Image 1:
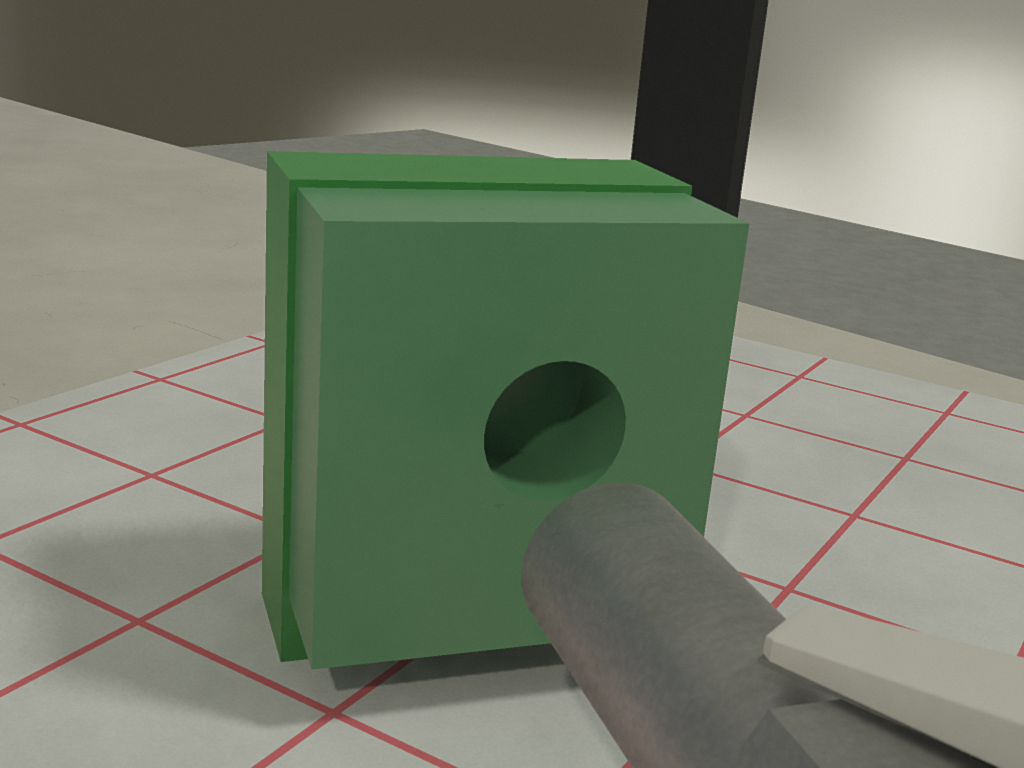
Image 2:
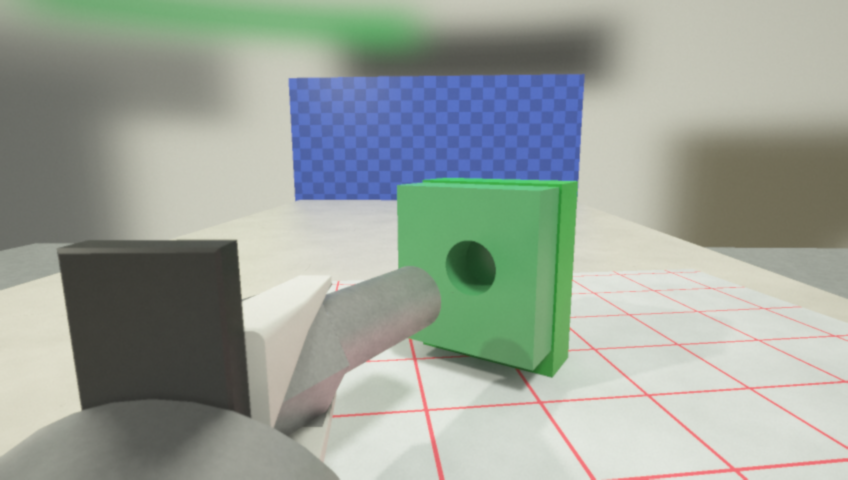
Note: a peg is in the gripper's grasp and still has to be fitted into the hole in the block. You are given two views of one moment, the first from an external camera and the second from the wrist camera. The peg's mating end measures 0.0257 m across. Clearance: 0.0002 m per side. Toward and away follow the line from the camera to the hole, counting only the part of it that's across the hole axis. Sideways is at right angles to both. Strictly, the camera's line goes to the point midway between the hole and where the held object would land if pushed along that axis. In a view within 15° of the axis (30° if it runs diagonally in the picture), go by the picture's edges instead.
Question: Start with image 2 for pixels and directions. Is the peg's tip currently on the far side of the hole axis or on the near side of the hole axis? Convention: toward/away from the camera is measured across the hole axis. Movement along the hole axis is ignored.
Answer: far side
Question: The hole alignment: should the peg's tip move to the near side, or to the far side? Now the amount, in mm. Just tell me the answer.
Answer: near side, 7 mm
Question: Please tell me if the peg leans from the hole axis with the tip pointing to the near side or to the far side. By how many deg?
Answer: 0°
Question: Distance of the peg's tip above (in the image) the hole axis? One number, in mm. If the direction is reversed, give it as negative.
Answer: -2
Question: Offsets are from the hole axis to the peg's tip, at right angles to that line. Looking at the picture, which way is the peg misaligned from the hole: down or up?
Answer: Down
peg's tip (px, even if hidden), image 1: [599, 556]
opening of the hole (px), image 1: [556, 432]
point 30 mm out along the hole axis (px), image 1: [624, 507]
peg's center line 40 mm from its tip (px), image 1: [727, 714]
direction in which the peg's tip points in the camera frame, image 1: [-0.32, -0.34, 0.88]
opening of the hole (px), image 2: [469, 268]
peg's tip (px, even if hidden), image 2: [416, 295]
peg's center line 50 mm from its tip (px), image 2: [328, 336]
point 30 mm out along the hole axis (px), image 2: [435, 283]
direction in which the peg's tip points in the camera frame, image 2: [0.54, -0.15, 0.82]
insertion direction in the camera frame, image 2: [0.55, -0.15, 0.82]
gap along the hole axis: 35 mm
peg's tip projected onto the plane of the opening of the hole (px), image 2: [458, 276]
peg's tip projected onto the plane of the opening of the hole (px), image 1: [521, 460]
